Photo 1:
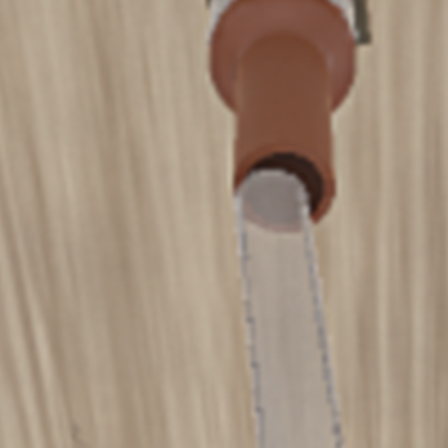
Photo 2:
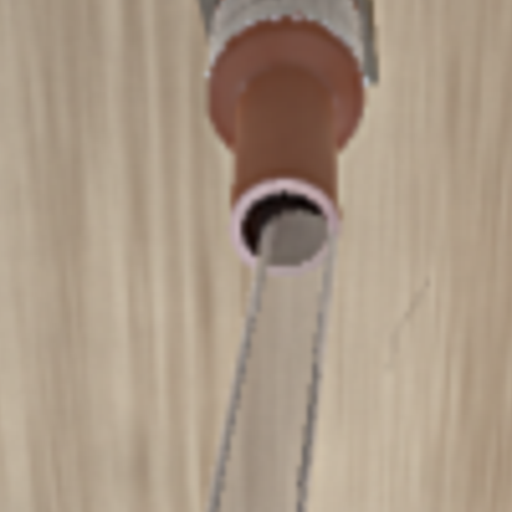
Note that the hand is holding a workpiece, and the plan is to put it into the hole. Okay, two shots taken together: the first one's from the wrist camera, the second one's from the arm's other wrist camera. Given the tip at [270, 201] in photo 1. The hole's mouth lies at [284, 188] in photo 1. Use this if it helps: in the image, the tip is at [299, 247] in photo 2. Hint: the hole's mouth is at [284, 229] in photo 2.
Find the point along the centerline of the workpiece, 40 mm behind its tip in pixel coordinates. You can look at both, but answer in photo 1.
[297, 421]
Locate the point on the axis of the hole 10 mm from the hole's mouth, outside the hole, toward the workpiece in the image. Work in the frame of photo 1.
[284, 230]
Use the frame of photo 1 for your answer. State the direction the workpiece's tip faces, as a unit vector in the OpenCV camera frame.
[-0.11, -0.71, 0.70]
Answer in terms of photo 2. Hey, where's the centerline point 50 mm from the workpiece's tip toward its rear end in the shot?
[262, 474]
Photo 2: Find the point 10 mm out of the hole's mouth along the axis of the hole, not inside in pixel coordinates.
[283, 272]
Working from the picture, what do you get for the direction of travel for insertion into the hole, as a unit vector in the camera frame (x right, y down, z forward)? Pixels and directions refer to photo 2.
[0.04, -0.57, 0.82]
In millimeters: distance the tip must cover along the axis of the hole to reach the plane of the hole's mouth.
4 mm
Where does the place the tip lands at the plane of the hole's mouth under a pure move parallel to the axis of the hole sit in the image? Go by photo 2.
[299, 232]
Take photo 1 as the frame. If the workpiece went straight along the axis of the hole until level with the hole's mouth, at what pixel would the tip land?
[270, 186]
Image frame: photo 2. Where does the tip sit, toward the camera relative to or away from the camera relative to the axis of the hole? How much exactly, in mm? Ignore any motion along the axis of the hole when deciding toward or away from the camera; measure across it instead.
0 mm
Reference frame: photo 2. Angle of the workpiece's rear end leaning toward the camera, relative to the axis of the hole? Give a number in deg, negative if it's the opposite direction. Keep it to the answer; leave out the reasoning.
+5
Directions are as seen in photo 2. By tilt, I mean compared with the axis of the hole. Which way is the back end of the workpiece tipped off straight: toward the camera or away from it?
The back end is tipped toward the camera.
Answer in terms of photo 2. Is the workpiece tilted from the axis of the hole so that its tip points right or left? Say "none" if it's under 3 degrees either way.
Right
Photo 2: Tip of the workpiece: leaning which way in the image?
Right
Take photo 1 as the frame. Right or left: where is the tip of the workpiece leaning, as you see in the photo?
left
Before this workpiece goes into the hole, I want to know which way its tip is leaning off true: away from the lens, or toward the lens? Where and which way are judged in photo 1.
Toward the lens
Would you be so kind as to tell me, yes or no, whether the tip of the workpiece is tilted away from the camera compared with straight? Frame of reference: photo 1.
No
